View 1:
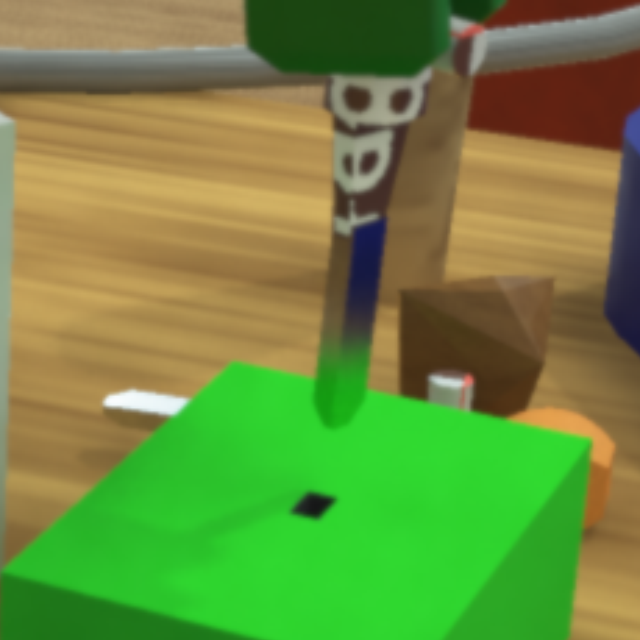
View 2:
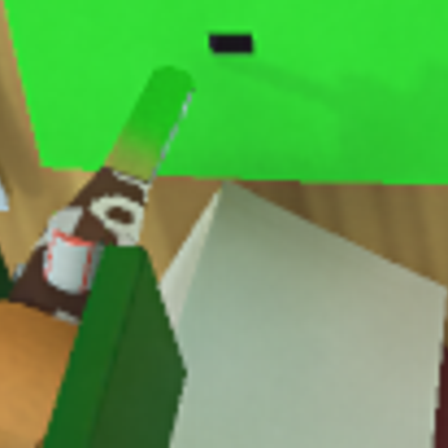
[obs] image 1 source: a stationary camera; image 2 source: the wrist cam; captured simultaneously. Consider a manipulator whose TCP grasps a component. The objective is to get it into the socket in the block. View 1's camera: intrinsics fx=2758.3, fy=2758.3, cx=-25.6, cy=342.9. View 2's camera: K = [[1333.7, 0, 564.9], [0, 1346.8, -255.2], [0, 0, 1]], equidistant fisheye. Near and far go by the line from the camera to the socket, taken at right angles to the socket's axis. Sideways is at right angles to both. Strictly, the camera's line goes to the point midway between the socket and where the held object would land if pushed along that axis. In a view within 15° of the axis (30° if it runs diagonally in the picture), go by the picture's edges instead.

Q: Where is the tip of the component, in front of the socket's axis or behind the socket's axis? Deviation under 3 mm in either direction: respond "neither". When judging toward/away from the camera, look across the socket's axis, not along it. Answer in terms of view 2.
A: neither
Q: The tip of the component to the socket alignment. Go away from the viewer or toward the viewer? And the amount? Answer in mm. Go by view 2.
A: 2 mm toward
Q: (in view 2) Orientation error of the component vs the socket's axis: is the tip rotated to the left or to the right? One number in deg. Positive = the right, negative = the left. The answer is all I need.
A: 2
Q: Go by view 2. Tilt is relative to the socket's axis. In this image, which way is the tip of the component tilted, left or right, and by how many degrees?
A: Right, 2 degrees
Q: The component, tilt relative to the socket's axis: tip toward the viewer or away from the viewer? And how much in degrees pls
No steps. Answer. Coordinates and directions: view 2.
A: 1° away
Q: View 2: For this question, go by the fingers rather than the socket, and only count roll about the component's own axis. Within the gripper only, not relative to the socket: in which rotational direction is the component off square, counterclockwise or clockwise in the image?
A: Clockwise
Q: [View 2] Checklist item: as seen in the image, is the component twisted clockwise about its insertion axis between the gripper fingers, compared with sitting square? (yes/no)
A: Yes
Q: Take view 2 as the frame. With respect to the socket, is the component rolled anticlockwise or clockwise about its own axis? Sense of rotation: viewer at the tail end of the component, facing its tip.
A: clockwise
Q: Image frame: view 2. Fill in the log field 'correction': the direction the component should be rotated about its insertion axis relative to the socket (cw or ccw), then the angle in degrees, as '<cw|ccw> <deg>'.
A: ccw 20
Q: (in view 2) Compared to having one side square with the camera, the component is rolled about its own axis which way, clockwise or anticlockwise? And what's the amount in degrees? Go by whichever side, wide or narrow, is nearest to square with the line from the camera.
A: Hard to tell from this view: probably between 6° clockwise and 24° anticlockwise. A closer look or another angle would help.
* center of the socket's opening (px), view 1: [313, 505]
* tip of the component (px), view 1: [336, 425]
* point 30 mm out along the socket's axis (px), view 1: [340, 140]
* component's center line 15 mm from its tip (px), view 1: [357, 247]
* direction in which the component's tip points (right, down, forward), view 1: [-0.06, 0.92, 0.39]
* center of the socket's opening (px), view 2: [231, 43]
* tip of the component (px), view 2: [178, 73]
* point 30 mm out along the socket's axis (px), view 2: [152, 249]
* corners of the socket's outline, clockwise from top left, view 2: [208, 33], [251, 34], [254, 54], [212, 53]
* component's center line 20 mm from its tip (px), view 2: [114, 201]
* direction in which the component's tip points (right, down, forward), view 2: [0.01, -0.31, 0.95]
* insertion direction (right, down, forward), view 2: [-0.01, -0.34, 0.94]
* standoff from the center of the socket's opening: 5 mm
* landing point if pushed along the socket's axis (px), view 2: [191, 42]
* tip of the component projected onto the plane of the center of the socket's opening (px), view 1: [331, 485]
